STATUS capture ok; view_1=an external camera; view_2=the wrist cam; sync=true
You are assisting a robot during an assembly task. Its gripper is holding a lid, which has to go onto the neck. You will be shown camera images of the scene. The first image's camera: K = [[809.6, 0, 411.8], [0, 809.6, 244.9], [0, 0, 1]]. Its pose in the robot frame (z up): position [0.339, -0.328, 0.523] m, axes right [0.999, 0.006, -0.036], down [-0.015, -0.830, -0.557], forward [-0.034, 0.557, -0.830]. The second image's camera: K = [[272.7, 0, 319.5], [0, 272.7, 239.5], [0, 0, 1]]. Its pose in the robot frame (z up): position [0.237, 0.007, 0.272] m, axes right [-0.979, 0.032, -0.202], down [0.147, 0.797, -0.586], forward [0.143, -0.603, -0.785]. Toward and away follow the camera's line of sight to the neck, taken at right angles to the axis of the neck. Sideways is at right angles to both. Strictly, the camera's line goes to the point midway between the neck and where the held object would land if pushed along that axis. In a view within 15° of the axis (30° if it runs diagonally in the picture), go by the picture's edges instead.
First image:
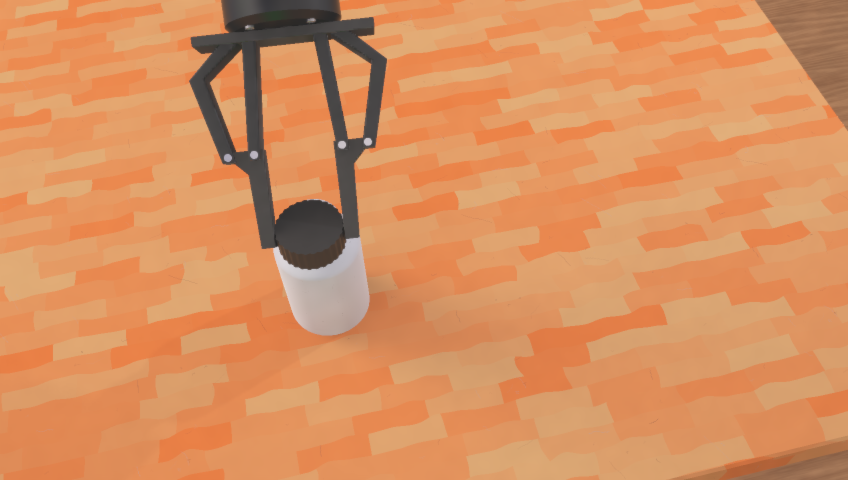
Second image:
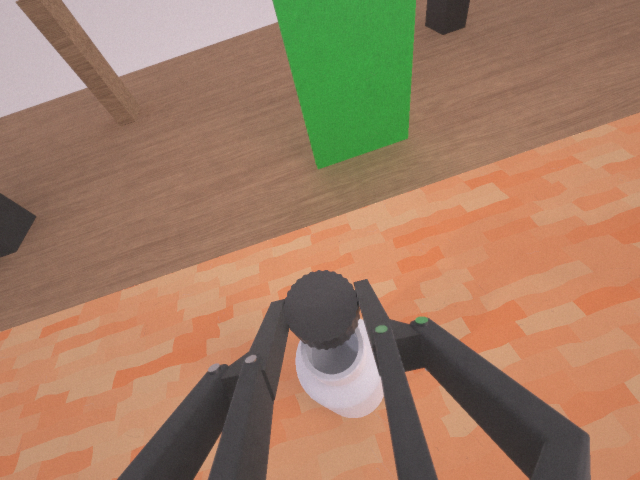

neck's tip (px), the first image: (311, 221)
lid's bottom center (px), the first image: (312, 241)
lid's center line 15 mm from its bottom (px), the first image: (309, 226)
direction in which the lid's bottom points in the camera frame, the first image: [0.04, 0.59, 0.81]
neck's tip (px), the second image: (331, 345)
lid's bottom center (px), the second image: (325, 313)
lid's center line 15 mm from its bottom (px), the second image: (320, 303)
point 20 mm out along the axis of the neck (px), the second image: (325, 333)
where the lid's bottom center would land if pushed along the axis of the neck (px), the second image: (326, 315)
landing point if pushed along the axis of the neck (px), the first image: (313, 244)
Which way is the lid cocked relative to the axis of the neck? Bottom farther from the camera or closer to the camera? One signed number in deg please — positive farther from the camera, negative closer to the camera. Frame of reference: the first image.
-2
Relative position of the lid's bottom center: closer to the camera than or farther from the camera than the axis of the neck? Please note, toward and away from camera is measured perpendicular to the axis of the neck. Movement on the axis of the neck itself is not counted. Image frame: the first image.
closer
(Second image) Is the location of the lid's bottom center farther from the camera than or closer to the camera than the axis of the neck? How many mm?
farther, 16.8 mm
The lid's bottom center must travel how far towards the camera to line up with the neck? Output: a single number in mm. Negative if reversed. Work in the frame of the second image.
16.8
